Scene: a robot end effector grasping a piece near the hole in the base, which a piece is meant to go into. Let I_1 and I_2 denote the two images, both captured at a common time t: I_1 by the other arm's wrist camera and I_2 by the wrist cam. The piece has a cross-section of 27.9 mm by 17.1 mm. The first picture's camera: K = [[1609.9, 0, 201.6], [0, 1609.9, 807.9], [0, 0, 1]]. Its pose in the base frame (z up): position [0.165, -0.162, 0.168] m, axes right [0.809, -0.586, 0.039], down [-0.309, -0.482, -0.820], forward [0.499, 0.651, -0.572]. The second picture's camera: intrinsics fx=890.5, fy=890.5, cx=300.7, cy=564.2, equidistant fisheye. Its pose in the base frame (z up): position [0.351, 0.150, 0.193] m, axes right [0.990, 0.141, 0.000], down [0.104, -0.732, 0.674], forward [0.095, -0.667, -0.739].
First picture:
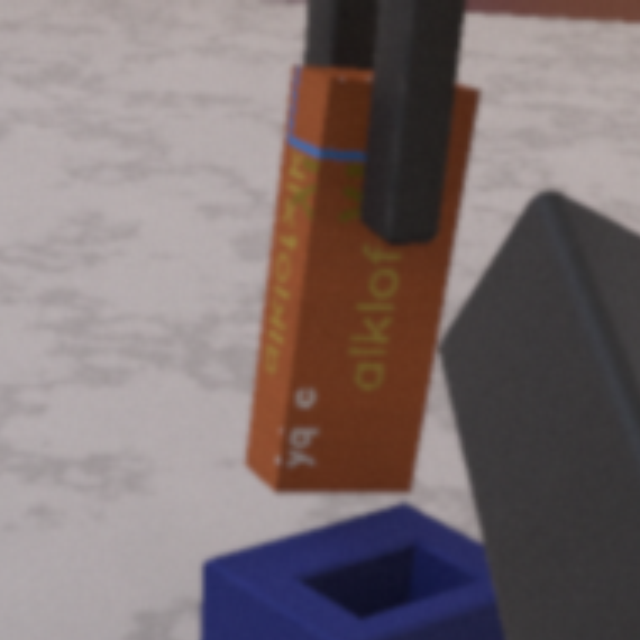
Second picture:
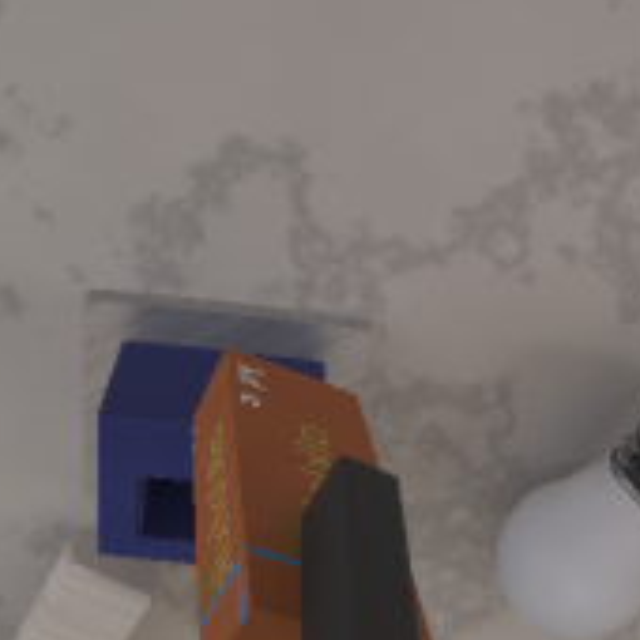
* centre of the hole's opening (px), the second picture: (202, 515)
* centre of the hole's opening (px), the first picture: (390, 576)
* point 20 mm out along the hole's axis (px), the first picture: (402, 470)
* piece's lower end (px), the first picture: (327, 478)
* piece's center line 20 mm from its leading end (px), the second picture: (284, 462)
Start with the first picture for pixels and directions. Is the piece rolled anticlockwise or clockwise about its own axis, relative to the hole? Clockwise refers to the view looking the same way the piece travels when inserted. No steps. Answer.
clockwise
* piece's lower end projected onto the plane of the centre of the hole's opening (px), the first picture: (325, 495)
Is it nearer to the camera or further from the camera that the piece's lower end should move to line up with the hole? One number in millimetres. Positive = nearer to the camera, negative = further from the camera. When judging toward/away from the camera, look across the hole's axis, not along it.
32.5
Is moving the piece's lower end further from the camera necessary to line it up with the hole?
no
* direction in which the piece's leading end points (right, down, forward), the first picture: [-0.10, 0.86, 0.49]
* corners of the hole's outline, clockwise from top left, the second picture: (140, 478), (269, 491), (260, 551), (138, 538)
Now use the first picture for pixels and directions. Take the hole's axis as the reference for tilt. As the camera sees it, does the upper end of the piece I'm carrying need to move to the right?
No
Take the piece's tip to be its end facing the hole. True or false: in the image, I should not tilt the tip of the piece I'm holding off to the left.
True
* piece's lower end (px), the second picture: (275, 405)
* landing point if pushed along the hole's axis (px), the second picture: (275, 396)
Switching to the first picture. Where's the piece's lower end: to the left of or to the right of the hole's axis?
left
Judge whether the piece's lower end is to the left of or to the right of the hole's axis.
left
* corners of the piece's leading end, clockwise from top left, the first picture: (244, 463), (375, 463), (411, 492), (275, 493)
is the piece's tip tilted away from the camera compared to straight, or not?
no
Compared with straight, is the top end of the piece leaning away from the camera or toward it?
Away
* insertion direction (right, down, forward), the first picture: [-0.04, 0.82, 0.57]
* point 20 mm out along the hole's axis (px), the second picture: (193, 577)
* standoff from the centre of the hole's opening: 3.6 mm
